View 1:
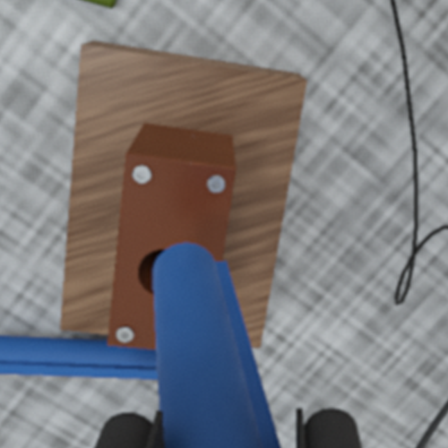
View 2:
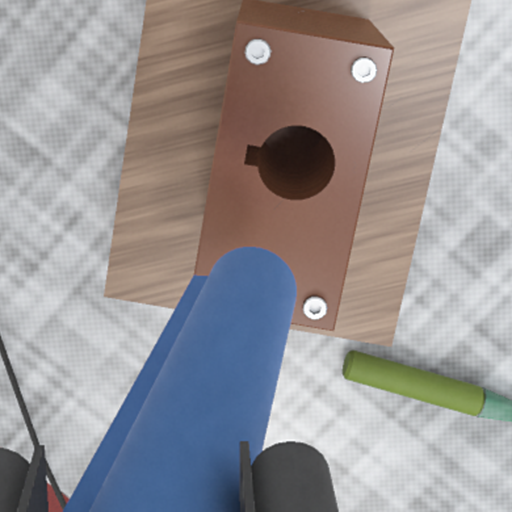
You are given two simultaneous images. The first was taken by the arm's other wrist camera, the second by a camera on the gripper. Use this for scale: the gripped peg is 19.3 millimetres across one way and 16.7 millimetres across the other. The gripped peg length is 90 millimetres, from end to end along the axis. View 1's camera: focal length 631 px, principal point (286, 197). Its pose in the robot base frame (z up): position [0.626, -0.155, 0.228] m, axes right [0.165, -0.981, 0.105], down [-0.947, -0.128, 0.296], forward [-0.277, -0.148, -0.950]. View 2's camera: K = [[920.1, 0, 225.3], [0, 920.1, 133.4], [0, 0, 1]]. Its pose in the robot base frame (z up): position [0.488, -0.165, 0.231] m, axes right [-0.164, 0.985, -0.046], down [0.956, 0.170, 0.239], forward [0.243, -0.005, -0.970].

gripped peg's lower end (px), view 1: (184, 270)
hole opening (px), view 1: (164, 273)
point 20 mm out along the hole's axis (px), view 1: (158, 301)
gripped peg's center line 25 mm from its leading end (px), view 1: (192, 318)
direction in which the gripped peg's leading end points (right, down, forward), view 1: [-0.21, -0.33, 0.92]
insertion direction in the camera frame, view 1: [-0.10, -0.30, 0.95]
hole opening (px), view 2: (296, 163)
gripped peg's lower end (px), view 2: (252, 288)
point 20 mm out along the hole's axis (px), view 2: (299, 190)
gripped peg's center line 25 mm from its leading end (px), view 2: (232, 344)
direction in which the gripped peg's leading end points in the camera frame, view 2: [0.16, -0.19, 0.97]
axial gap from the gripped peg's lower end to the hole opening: 33.0 mm
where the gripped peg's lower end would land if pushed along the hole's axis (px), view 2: (255, 228)
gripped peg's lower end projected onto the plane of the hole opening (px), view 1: (189, 228)
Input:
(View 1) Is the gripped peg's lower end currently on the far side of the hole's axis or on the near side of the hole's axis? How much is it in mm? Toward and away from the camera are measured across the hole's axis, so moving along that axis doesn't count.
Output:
16.5 mm to the near side
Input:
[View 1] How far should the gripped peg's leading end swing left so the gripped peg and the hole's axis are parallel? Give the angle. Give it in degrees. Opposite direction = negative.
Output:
-7
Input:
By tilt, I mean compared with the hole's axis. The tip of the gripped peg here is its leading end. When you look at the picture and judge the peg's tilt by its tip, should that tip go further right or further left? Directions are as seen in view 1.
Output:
The tip should go further right.
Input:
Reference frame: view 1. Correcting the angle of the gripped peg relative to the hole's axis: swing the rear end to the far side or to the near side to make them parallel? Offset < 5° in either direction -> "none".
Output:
none
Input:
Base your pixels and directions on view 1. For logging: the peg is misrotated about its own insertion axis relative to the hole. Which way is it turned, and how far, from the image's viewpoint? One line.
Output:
counterclockwise 10 degrees
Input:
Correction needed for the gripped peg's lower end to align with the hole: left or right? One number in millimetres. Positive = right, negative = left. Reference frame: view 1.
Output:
-5.7
